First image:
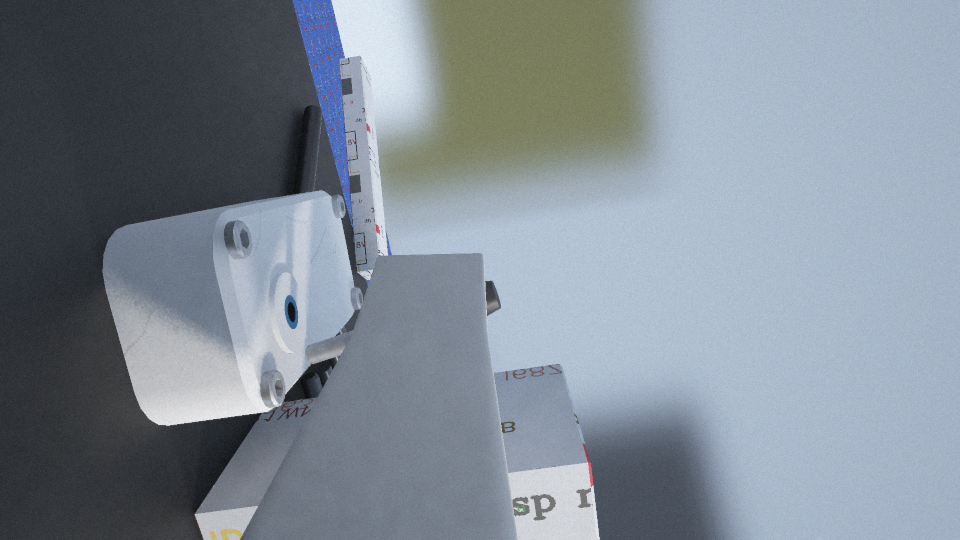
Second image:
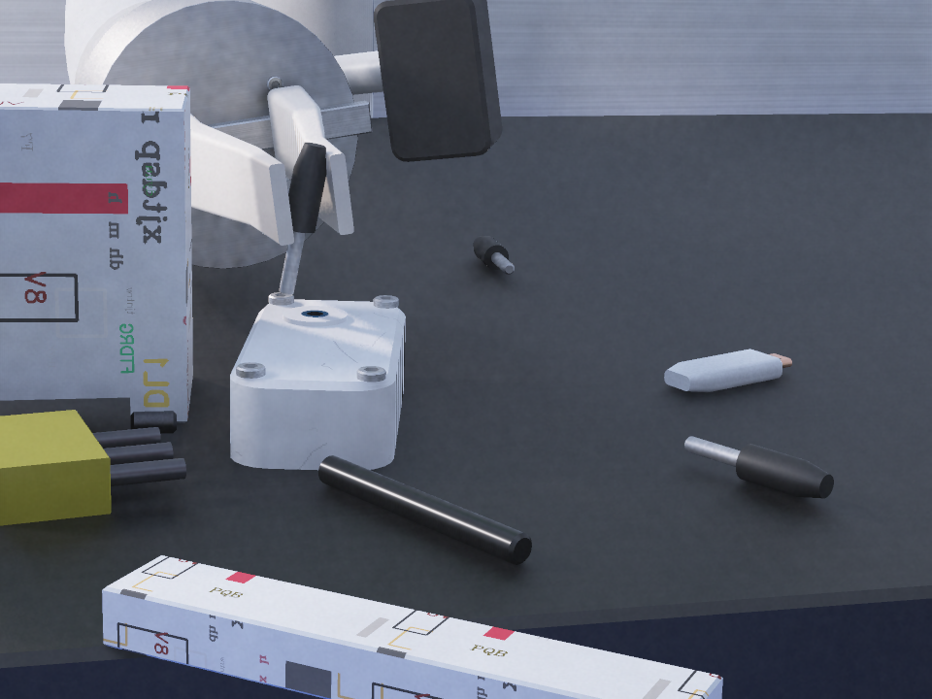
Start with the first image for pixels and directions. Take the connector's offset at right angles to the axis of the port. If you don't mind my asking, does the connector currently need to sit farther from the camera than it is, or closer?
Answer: farther
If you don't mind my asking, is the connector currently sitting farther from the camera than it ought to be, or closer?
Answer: closer
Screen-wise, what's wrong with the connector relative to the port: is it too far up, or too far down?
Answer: It's too far down on the screen.
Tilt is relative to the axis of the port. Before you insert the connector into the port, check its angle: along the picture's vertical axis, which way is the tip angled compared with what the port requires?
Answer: Down
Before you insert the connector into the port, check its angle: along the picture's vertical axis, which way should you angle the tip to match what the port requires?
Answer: Up
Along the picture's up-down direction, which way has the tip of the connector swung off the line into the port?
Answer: Downward
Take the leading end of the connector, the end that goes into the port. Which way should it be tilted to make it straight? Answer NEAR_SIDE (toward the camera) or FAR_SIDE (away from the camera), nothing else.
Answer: NEAR_SIDE
